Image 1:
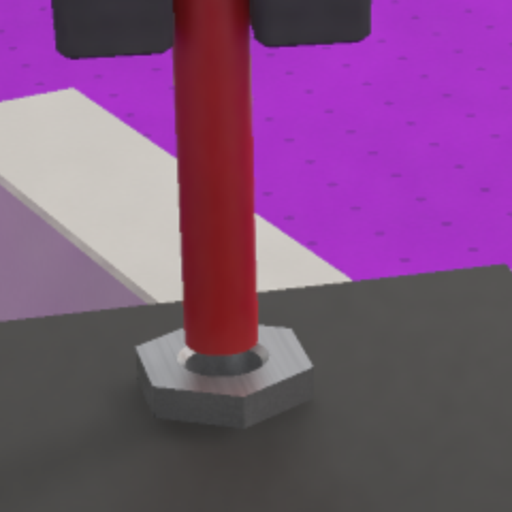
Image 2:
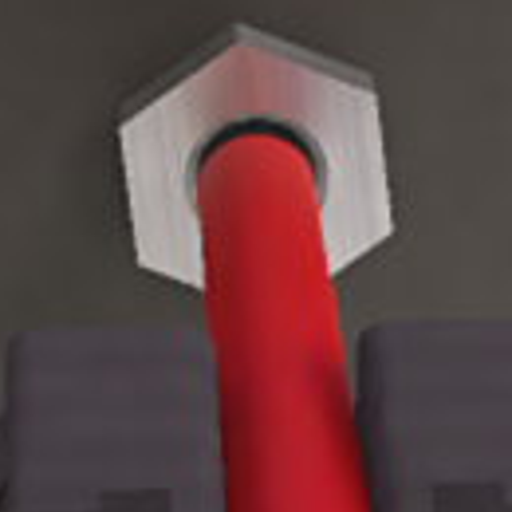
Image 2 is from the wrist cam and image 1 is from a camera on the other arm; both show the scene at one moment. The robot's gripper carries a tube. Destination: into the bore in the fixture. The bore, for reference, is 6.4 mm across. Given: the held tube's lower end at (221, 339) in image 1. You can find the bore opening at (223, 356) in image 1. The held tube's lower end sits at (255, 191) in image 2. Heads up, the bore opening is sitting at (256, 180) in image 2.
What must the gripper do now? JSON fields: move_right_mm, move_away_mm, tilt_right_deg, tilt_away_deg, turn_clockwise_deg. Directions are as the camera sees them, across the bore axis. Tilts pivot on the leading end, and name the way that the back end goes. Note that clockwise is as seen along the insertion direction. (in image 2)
{"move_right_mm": 0.1, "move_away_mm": 0.1, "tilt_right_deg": 0, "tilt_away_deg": 0, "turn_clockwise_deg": 0}
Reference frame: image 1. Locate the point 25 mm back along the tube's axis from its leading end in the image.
(211, 42)
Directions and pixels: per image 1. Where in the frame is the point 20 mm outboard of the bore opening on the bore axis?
(215, 124)
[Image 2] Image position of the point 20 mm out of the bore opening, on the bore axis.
(277, 351)
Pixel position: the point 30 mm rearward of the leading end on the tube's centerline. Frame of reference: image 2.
(289, 469)
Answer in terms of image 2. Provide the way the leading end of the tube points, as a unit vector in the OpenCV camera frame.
[-0.02, -0.24, 0.97]
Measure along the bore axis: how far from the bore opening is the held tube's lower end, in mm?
1.5 mm
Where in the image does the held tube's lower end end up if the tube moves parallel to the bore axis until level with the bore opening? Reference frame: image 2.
(254, 179)
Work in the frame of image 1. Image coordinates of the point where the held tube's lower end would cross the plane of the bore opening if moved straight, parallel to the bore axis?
(222, 356)
